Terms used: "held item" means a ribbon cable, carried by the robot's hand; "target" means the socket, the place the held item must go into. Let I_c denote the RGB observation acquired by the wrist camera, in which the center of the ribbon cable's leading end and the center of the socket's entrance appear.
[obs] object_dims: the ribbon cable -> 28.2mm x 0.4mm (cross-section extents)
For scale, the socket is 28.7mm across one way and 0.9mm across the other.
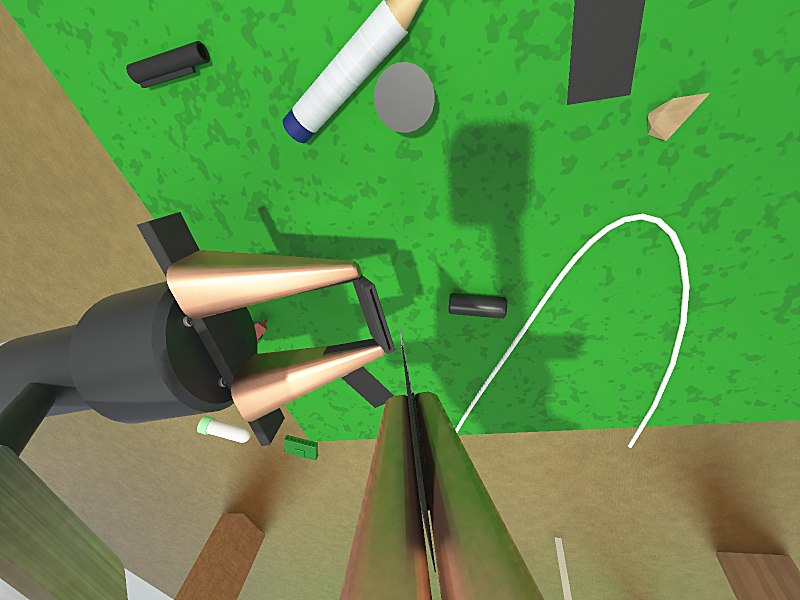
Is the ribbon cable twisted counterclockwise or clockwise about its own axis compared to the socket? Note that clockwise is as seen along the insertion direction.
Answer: Clockwise
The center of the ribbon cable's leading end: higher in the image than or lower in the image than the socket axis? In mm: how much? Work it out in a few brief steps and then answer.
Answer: Tip at (406, 359), socket at (381, 320)
Gap along the axis ≈ 28.4 mm
Pushed straight in, it lands at (378, 330)
Its miss has a component of 9.3 px down in the image
Scale that way ≈ 2.26 px/mm
Offset = 9.3 / 2.26 = 4.1 mm
Answer: Lower, 4.1 mm
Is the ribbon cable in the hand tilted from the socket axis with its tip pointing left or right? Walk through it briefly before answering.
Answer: Tip at (406, 359)
50 mm back along its center line: (424, 505)
If it were straight, that would be at (496, 456)
The difference has a component of 63.7 px left
At about 4.15 px/mm, that's 63.7 / 4.15 = 15.3 mm
Its rear end leans asin(15.3 / 50) = 18° that way, so its tip points right
Answer: Right
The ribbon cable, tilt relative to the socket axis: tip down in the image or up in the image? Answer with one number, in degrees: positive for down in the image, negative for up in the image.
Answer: -13
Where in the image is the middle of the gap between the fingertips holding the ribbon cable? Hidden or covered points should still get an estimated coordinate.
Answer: (411, 398)
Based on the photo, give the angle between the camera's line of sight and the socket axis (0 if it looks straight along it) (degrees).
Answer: 28°
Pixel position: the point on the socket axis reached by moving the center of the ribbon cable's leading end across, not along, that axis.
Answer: (408, 348)
